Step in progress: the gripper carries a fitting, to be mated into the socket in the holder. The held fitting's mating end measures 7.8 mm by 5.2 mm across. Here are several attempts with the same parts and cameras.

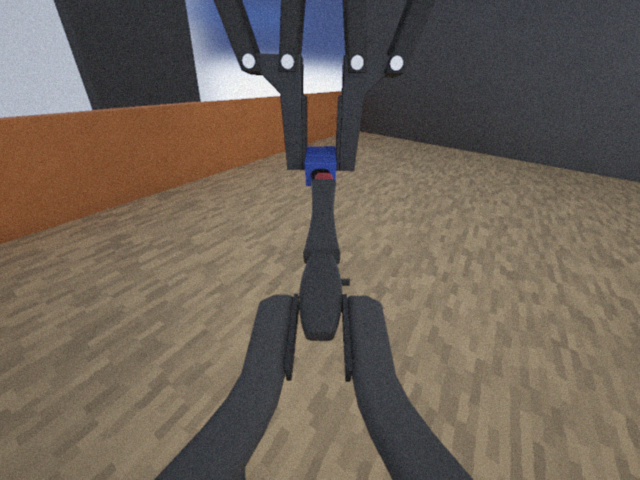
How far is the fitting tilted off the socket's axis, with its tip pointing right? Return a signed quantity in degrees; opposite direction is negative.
0
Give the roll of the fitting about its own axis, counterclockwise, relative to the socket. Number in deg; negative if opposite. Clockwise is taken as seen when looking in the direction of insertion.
0
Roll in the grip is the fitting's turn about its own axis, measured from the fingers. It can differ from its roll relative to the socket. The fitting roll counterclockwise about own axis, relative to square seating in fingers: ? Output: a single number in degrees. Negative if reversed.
0
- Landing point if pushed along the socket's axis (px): [323, 175]

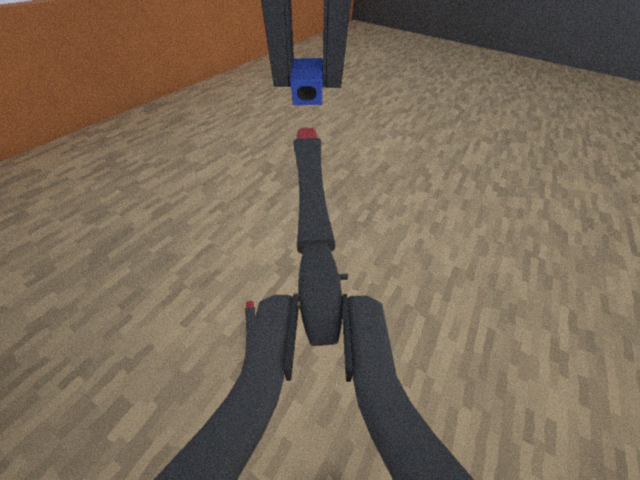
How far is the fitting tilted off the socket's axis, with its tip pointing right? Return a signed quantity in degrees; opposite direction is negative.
-5
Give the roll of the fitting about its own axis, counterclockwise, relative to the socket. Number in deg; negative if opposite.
0
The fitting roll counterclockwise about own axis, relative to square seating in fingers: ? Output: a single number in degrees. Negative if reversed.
0
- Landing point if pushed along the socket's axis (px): [309, 95]

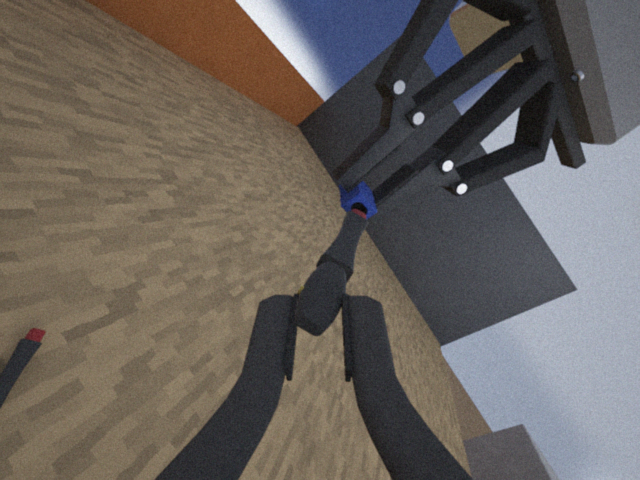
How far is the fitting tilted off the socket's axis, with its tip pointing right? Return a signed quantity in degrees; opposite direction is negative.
10
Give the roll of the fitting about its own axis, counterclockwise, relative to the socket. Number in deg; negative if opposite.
24
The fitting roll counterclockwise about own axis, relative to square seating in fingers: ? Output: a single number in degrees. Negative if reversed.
-26
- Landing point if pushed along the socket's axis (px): [357, 211]

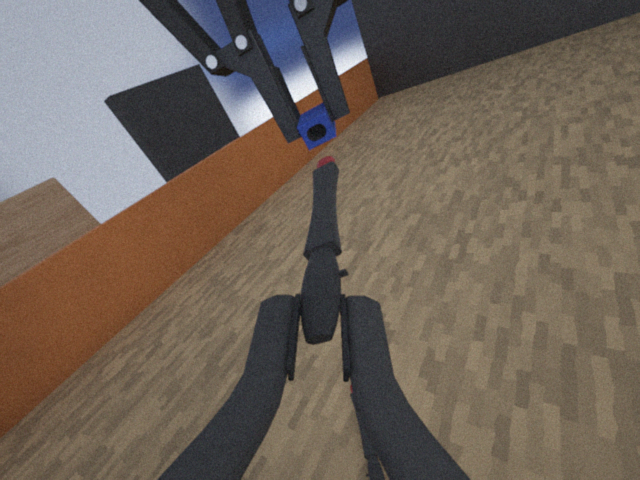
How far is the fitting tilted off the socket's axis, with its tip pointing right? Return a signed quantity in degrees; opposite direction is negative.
0
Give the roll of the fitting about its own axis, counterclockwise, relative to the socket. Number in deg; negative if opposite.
3
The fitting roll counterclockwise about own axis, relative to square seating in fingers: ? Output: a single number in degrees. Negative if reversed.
30
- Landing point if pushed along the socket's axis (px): [326, 152]

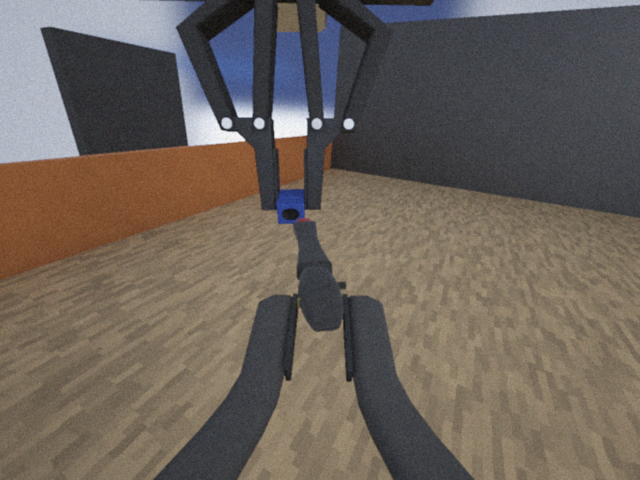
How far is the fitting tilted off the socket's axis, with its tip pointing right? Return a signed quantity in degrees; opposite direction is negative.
-3
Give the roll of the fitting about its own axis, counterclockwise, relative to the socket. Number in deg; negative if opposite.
0
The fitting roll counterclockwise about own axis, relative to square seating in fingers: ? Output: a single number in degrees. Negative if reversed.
1
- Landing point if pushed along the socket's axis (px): [304, 213]
